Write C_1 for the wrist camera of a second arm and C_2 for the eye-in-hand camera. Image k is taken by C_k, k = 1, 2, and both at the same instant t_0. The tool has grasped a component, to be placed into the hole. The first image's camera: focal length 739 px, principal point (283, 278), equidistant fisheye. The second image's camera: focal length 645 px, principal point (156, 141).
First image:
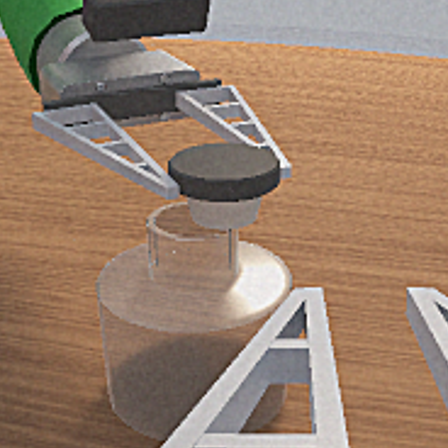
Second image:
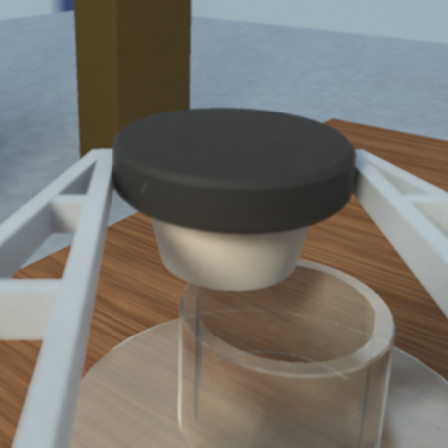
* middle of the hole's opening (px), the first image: (192, 218)
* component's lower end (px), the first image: (224, 215)
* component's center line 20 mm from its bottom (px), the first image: (224, 168)
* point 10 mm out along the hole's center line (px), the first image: (191, 196)
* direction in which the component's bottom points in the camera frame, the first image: [-0.03, 0.87, 0.49]
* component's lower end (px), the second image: (227, 254)
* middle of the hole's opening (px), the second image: (284, 306)
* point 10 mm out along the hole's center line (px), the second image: (288, 256)
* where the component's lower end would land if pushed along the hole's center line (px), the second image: (227, 273)
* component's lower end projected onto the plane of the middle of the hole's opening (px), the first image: (224, 225)
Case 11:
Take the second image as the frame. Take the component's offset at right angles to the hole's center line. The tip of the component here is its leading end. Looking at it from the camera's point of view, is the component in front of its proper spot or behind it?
behind
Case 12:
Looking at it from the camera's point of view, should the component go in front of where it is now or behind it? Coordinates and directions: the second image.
front
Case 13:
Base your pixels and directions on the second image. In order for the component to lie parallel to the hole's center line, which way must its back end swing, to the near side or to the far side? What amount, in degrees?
0 degrees
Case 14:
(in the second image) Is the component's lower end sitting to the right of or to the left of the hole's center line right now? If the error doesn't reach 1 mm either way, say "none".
left
